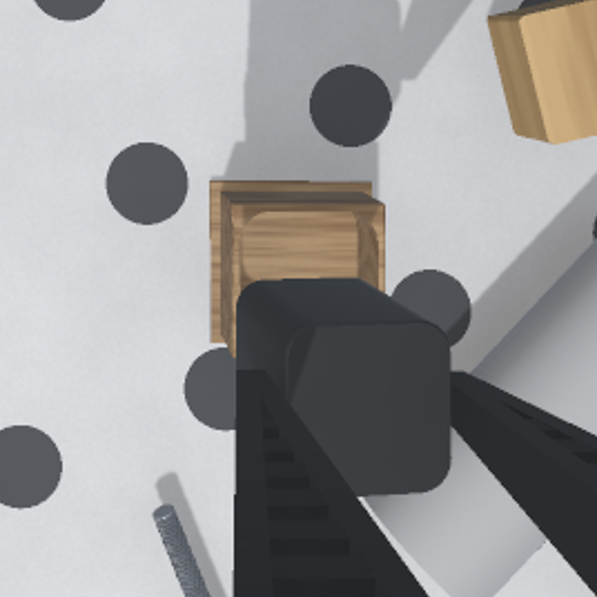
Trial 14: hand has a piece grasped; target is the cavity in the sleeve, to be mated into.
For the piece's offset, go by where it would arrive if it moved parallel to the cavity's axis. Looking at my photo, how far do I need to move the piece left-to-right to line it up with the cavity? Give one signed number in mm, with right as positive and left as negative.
+9 mm

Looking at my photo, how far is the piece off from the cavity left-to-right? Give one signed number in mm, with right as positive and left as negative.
-9 mm

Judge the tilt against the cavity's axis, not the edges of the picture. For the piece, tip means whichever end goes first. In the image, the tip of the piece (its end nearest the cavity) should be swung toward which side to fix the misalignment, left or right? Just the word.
right

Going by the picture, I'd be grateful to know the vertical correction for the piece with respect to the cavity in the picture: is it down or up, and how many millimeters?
Up, 3 mm
